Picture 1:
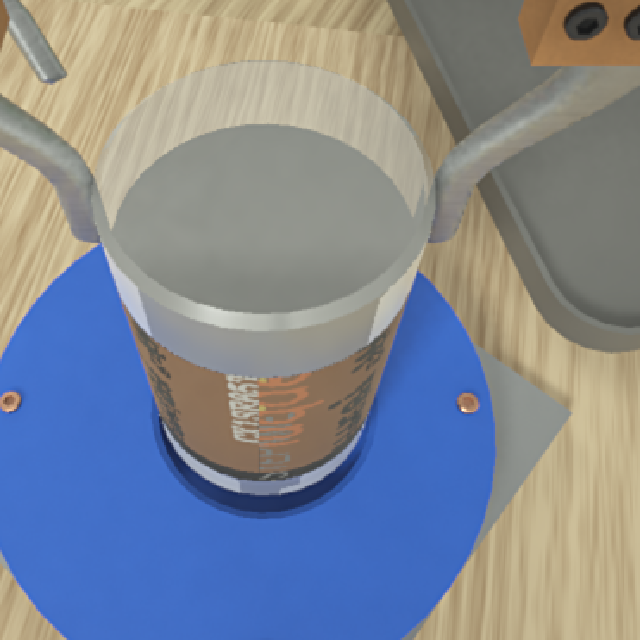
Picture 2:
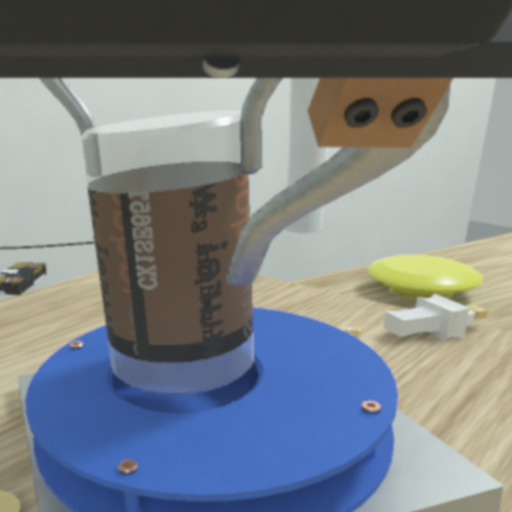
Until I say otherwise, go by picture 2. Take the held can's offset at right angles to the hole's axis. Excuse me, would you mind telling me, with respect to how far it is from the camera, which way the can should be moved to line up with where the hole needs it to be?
Farther from the camera

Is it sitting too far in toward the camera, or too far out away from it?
Too far in toward the camera
